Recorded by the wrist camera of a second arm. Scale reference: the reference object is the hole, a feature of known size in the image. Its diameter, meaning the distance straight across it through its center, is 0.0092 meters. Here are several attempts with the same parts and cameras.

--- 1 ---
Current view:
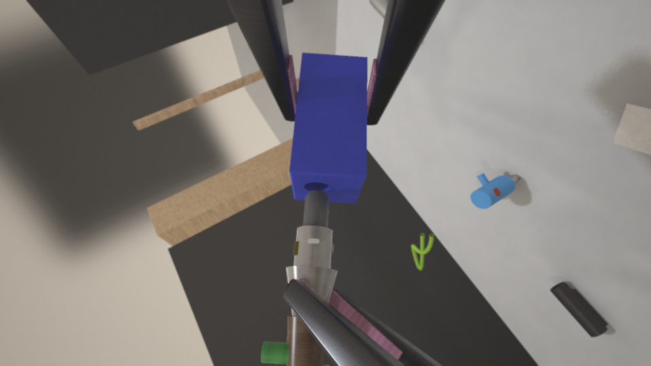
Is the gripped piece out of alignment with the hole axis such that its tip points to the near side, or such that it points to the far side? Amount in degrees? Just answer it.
0°
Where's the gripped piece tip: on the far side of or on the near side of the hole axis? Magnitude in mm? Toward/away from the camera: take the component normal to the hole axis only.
0 mm
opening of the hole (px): x=317, y=187
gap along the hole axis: 2 mm

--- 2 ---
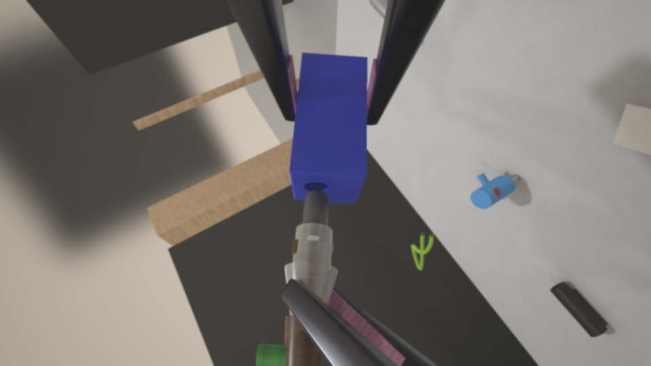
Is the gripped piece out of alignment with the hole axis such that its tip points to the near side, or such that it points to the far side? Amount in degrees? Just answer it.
7° to the far side
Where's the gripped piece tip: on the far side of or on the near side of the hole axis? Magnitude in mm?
0 mm
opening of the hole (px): x=317, y=187
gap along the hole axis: 3 mm

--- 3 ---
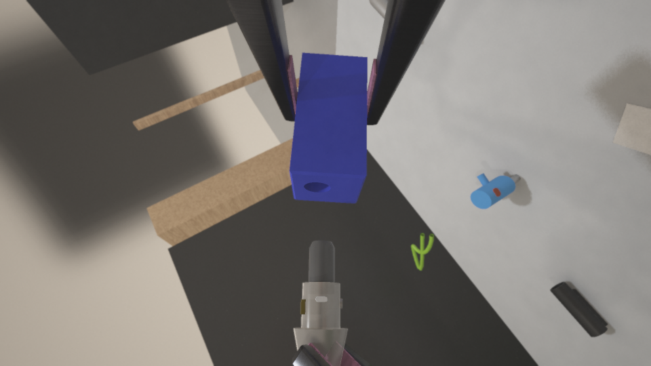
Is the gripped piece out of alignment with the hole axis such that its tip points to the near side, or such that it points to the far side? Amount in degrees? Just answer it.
0°
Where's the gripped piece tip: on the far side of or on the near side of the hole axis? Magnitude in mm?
1 mm to the far side
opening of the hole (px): x=317, y=187
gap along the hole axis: 19 mm

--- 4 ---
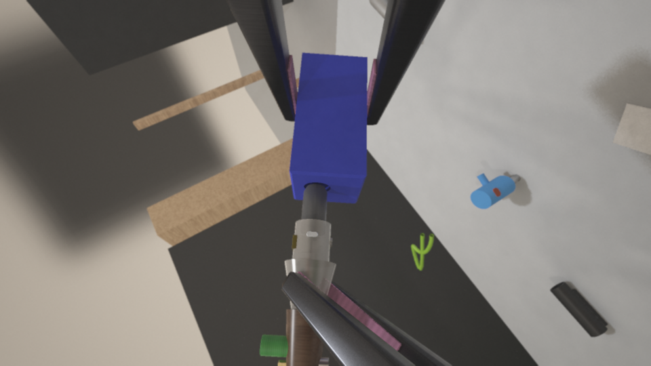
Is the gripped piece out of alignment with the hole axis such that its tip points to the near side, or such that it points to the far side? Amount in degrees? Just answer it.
0°
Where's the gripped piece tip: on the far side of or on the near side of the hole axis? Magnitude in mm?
0 mm
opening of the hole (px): x=317, y=187
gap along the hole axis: 0 mm

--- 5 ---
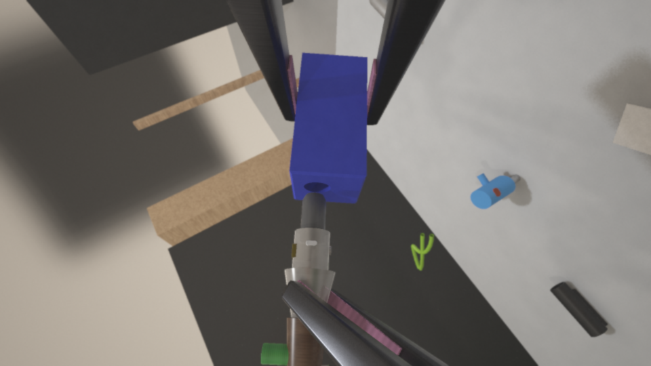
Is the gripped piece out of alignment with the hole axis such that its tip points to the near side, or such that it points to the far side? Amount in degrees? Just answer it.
0°
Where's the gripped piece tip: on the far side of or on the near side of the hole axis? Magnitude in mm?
2 mm to the far side
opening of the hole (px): x=317, y=187
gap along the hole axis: 2 mm

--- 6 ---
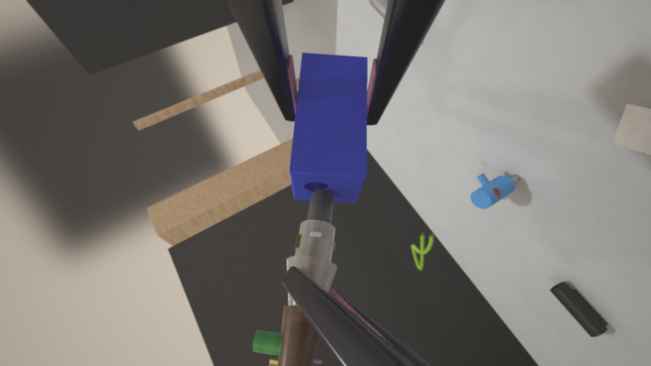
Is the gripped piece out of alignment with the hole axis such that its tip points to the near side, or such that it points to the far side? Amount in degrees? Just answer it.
7° to the far side
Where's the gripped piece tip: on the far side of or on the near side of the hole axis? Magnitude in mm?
4 mm to the far side
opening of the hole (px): x=317, y=187
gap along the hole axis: 1 mm

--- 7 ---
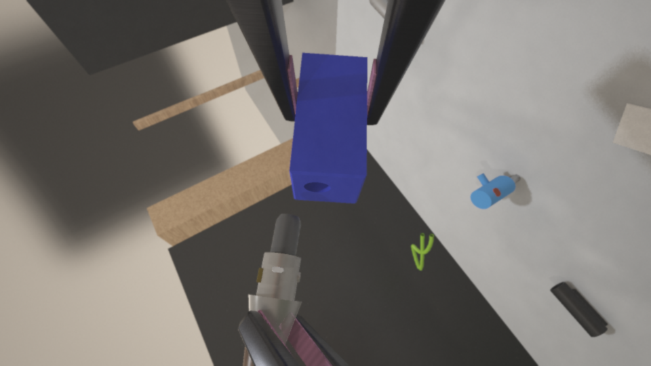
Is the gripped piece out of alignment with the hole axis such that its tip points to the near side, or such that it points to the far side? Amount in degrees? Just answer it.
3° to the near side
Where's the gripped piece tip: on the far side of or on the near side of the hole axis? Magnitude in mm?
0 mm
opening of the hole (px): x=317, y=187
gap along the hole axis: 11 mm

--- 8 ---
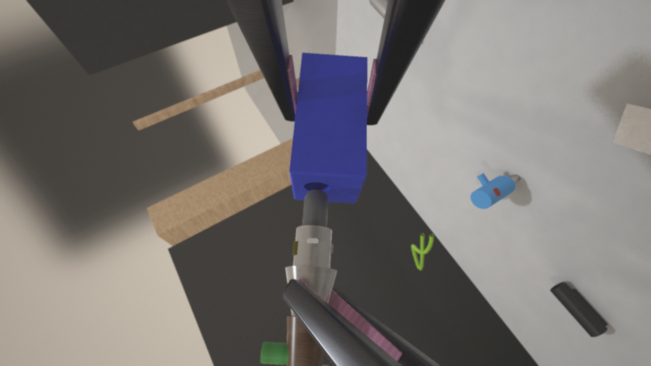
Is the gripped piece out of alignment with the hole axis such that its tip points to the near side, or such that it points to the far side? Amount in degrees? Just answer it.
0°
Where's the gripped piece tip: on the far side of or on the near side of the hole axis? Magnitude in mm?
0 mm
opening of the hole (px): x=317, y=187
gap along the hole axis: 2 mm
